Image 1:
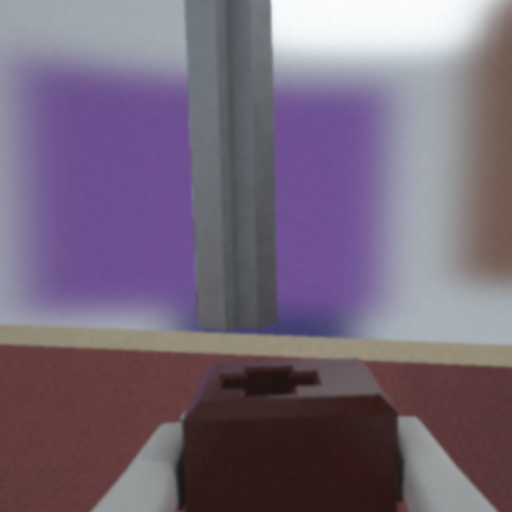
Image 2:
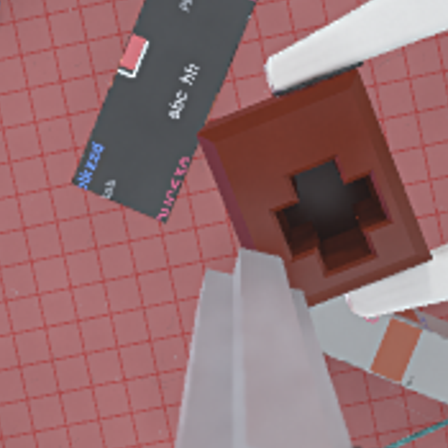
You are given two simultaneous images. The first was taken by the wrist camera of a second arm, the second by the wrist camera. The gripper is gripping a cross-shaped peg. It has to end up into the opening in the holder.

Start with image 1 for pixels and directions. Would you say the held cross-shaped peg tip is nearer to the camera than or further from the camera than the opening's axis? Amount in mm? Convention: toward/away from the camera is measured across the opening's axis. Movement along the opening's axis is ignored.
further, 18 mm
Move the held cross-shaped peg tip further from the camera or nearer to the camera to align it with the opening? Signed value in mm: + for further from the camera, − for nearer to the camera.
-18
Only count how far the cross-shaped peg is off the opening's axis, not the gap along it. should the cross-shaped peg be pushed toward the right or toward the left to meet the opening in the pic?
toward the right
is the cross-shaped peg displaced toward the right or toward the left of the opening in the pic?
toward the left
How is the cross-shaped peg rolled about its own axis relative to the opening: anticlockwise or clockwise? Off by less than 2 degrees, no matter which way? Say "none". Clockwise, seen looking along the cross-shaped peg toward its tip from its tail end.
clockwise
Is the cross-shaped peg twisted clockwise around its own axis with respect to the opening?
yes
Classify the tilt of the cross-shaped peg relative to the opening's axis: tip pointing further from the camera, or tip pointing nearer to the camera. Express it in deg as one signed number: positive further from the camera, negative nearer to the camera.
3
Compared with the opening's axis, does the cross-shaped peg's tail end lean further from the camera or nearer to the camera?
nearer
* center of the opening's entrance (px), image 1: (268, 379)
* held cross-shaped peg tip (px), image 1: (236, 321)
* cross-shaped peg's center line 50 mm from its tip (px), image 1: (230, 77)
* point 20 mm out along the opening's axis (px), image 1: (266, 272)
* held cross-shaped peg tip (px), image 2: (249, 300)
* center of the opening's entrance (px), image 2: (331, 216)
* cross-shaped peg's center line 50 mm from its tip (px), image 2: (255, 389)
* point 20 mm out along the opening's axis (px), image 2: (337, 236)
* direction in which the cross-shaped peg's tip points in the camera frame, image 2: [-0.01, -0.05, 1.00]
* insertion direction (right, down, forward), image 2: [0.04, -0.07, 1.00]
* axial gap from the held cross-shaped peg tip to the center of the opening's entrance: 8 mm
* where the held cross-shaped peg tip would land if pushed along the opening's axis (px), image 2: (250, 290)
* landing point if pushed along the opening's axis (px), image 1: (237, 357)
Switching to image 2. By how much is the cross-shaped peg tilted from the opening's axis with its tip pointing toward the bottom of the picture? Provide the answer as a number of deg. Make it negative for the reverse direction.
1
